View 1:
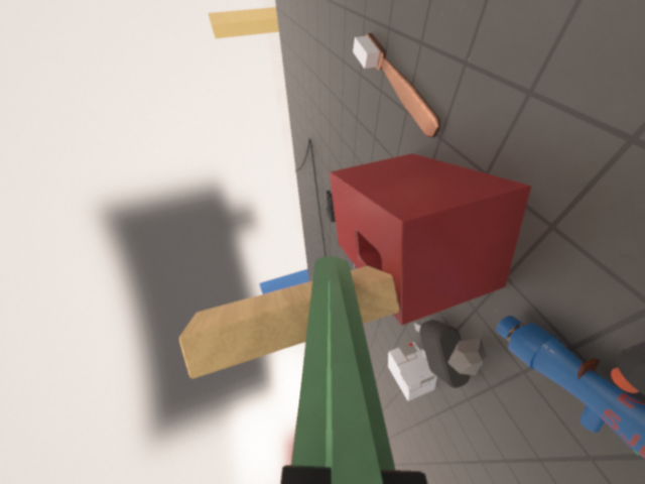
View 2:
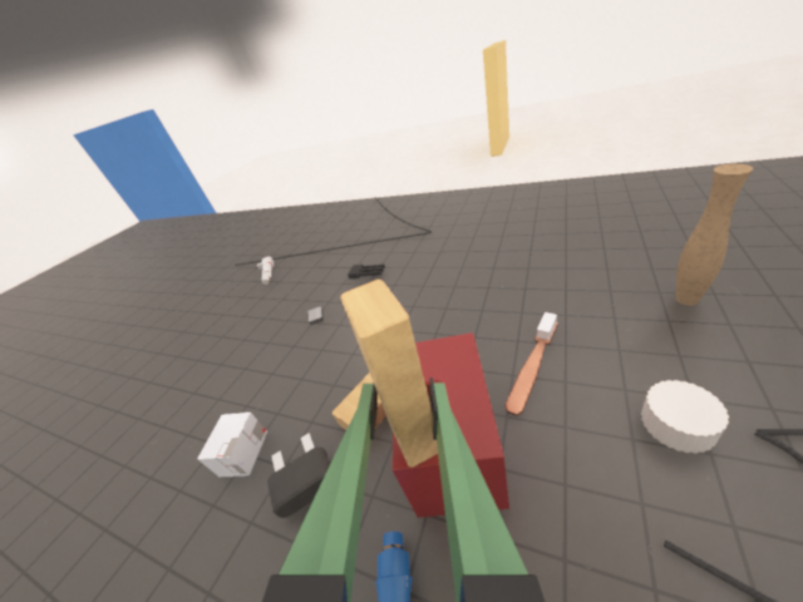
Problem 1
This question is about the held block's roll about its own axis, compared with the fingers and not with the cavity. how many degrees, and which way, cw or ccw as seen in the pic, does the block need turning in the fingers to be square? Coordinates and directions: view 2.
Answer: 23.3° cw
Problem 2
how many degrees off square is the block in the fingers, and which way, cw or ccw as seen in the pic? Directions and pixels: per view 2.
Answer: 23.3° ccw
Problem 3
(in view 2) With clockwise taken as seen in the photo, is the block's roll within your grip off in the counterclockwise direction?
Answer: Yes
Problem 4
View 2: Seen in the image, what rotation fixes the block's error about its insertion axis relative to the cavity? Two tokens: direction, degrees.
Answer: clockwise 23.2
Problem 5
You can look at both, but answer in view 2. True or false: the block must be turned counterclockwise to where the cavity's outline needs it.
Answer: False
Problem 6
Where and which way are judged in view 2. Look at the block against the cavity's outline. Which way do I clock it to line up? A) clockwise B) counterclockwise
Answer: A
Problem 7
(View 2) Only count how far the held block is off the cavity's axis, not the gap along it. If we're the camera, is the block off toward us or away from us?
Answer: toward us
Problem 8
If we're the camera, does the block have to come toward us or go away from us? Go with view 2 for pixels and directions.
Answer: away from us
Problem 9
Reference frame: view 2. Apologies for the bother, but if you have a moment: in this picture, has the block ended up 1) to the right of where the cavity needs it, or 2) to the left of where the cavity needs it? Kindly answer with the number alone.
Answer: 2
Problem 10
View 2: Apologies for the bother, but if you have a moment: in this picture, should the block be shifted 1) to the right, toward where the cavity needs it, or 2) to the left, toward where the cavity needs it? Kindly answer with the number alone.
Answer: 1
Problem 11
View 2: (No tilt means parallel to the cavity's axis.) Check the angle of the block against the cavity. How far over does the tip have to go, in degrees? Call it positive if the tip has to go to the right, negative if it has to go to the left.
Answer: +2.3°
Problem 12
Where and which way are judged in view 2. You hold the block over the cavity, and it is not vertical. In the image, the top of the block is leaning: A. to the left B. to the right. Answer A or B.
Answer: B
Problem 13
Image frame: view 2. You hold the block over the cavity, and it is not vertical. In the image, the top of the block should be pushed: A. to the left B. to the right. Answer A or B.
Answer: A
